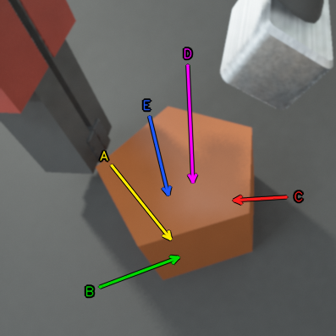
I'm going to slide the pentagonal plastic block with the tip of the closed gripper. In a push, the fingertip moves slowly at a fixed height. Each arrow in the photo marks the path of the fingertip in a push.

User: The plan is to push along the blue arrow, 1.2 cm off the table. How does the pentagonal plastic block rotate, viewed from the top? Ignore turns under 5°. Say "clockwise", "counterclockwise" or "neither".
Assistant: counterclockwise
